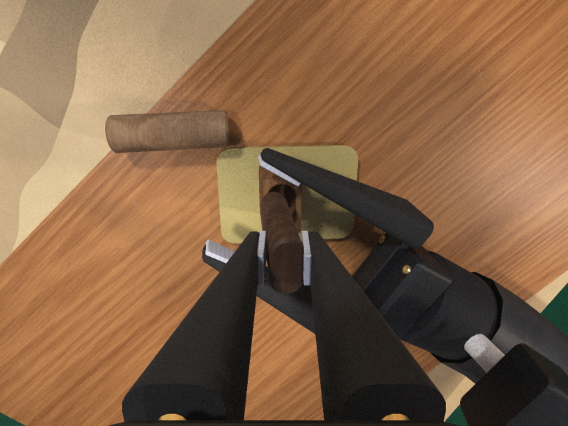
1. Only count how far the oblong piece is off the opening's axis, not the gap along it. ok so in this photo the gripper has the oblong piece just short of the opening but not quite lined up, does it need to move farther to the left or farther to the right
farther to the right
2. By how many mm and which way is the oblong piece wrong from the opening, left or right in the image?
4.9 mm left
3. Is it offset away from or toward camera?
Toward
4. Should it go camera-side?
No.
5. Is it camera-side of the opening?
Yes.
